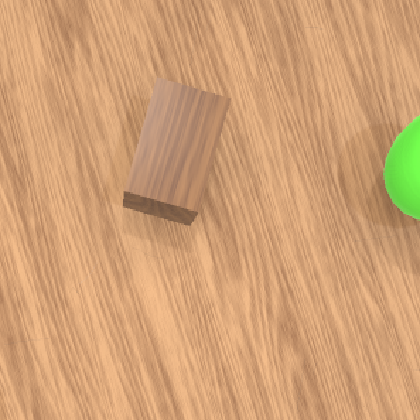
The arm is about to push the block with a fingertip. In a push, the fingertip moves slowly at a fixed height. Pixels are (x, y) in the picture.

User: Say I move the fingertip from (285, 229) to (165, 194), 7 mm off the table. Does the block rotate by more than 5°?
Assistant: Yes.
